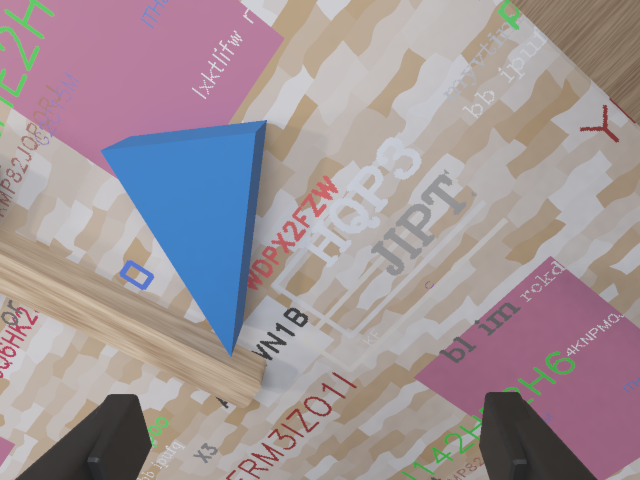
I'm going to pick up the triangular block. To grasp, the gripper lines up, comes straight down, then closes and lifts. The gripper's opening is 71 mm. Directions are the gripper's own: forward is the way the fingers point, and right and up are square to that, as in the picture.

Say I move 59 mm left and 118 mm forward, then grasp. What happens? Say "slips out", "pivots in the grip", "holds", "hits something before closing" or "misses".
misses

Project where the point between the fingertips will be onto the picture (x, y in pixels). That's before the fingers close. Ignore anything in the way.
(200, 219)

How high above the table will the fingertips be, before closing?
33 mm
